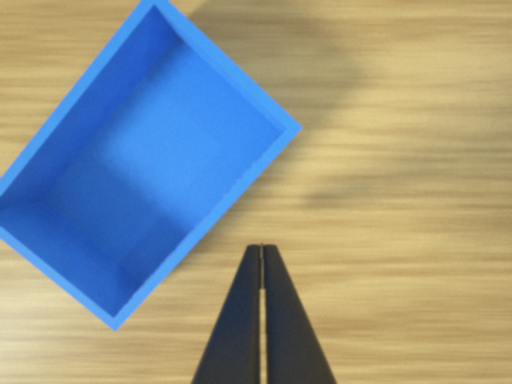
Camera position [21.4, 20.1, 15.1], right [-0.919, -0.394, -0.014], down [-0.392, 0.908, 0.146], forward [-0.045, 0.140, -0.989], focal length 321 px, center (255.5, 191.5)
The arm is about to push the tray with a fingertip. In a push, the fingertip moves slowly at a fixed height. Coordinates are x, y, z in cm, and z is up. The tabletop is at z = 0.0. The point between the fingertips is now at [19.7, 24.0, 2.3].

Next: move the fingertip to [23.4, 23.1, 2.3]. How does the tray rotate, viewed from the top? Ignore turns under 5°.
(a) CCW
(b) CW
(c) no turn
c
